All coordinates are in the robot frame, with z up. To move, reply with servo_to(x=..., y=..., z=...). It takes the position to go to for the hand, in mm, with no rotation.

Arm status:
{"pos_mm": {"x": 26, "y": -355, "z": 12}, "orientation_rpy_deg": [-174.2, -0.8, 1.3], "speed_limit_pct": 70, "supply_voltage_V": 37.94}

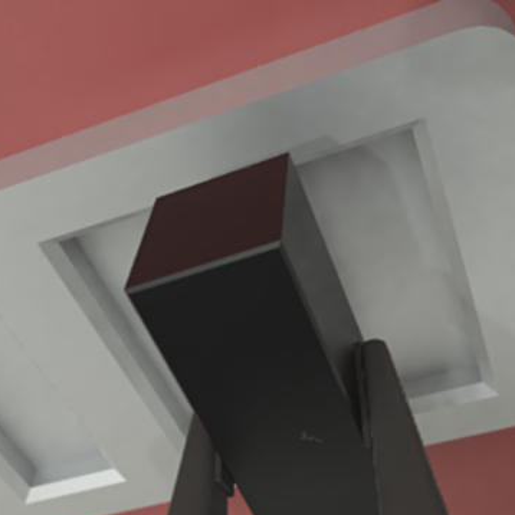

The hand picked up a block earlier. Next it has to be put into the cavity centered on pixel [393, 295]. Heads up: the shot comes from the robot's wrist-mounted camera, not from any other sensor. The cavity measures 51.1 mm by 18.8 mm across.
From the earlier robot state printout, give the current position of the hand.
{"x": 26, "y": -355, "z": 12}
